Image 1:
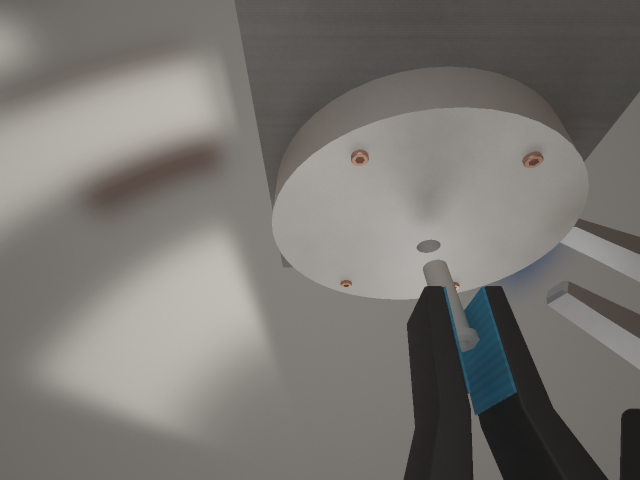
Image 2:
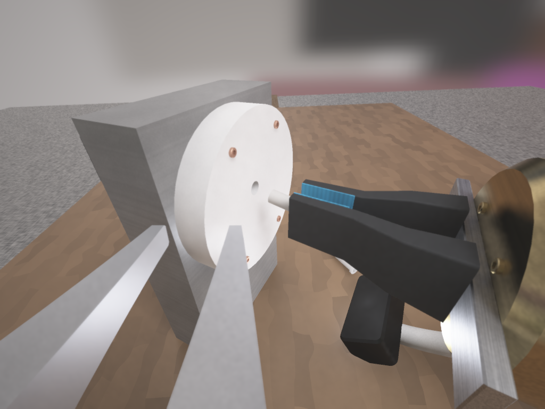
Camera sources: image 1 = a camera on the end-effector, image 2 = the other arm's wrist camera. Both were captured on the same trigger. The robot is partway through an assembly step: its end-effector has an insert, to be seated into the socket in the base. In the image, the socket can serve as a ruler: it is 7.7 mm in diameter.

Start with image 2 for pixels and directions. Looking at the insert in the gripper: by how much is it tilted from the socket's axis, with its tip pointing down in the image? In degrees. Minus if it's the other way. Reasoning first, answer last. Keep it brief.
Tip at [271, 196]
10 mm back along its center line: [288, 203]
If it were straight, that would be at [289, 200]
The difference has a component of 3.1 px down in the image
At about 2.01 px/mm, that's 3.1 / 2.01 = 1.5 mm
Its tail end leans asin(1.5 / 10) = 9° that way, so its tip points up in the image
Answer: -9

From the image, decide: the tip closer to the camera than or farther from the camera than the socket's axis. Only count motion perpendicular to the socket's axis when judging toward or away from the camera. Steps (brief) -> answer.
Image 2: tip at [271, 196], socket at [255, 188]
Image 1: tip at [434, 267], socket at [428, 246]
Let g be the gap along the axis, d the offset away from image 2's camera, and s the offset downward in image 2
s ≈ 2.0 mm
In image 2 it looks 9.2 mm out along the axis: 0.89 g + 0.47 d = 9.2
In image 1 it looks 6.6 mm out along the axis: 0.84 g - 0.44 d - 0.32 s = 6.6
Solving: g = 9.5 mm, d = 1.6 mm
Answer: farther

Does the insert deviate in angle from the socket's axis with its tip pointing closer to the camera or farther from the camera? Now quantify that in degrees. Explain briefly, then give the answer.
Tip at [271, 196]
10 mm back along its center line: [288, 203]
If it were straight, that would be at [289, 200]
The difference has a component of 0.2 px farther from the camera
At about 0.67 px/mm, that's 0.2 / 0.67 = 0.3 mm
Its tail end leans asin(0.3 / 10) = 2° that way, so its tip points closer to the camera
Answer: 2° closer
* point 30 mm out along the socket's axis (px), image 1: [444, 335]
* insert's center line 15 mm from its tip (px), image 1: [448, 309]
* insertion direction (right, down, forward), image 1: [0.03, -0.82, 0.58]
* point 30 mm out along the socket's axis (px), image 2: [309, 200]
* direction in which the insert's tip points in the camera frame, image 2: [-0.86, -0.38, 0.35]
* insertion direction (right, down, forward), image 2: [-0.89, -0.23, 0.39]
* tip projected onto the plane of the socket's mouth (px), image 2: [255, 192]
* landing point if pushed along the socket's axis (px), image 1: [430, 241]
